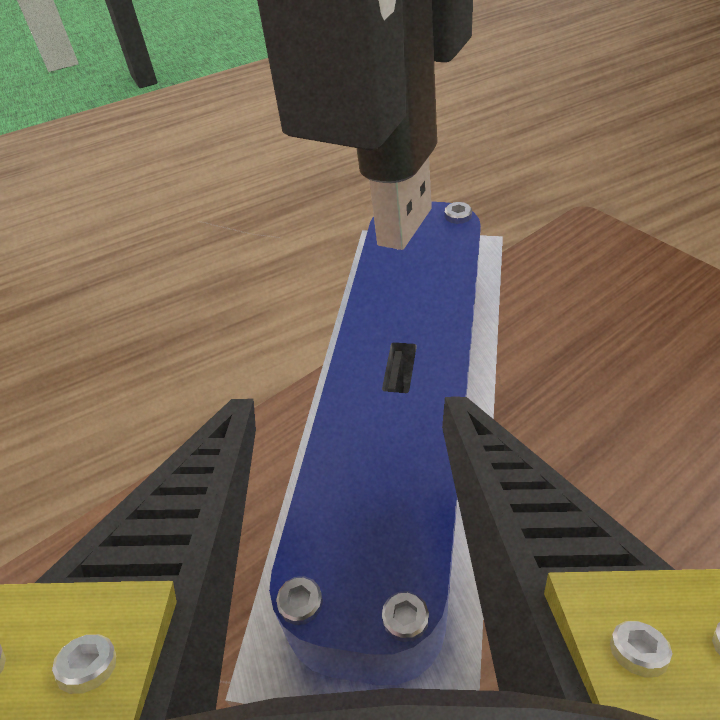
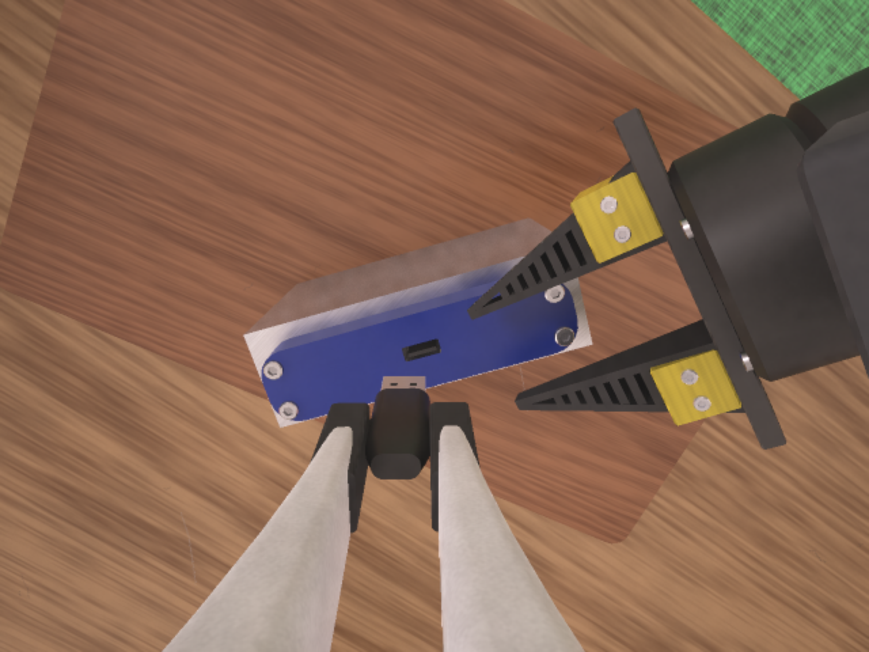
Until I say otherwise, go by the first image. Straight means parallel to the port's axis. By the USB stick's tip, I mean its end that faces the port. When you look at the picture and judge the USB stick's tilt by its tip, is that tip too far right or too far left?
The tip is too far right.
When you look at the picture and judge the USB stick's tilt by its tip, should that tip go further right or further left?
The tip should go further left.
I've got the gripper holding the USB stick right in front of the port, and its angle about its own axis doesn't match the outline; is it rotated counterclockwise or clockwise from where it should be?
It's rotated 16° clockwise from where it should be.
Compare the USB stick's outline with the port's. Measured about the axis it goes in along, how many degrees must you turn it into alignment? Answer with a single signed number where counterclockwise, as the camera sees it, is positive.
+16 degrees
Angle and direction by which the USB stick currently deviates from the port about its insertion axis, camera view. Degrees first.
16° clockwise
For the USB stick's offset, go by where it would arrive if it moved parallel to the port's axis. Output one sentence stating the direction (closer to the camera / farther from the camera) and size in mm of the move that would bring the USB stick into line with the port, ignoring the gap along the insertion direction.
Move it 3.9 mm closer to the camera.
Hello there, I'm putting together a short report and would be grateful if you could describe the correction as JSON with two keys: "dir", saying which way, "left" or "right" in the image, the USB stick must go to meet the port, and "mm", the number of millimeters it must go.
{"dir": "left", "mm": 2.0}
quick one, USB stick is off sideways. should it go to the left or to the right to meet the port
to the left
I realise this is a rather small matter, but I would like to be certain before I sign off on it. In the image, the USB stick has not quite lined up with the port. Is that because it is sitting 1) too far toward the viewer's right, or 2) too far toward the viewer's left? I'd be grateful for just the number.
1
